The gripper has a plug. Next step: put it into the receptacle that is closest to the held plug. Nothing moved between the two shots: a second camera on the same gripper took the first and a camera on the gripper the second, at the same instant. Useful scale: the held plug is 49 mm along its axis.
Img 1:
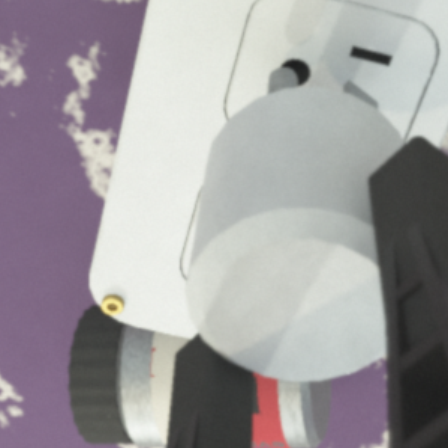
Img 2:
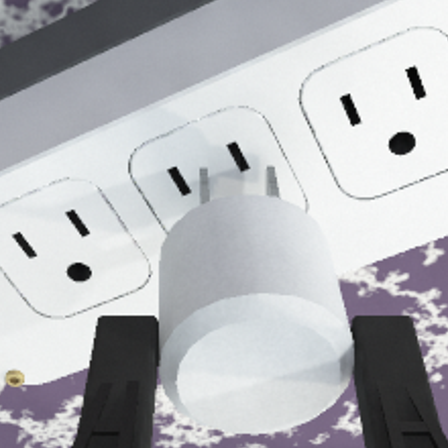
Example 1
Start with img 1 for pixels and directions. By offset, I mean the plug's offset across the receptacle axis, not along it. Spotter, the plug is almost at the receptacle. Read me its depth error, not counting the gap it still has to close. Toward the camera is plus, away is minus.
-1.5 mm

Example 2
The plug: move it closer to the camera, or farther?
Closer

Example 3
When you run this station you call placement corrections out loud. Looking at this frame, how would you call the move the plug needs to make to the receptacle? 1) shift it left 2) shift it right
2

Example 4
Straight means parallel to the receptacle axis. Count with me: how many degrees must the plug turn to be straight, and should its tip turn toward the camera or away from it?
2 degrees, away from the camera.

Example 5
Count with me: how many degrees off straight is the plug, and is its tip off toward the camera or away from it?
2 degrees, toward the camera.

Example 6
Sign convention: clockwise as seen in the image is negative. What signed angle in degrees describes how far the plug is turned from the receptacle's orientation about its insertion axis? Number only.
-25

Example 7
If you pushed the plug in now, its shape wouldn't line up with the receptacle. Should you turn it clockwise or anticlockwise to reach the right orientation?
Turn it anticlockwise.

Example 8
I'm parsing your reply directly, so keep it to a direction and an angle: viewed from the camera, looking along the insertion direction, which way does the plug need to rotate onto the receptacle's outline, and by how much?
counterclockwise 25°
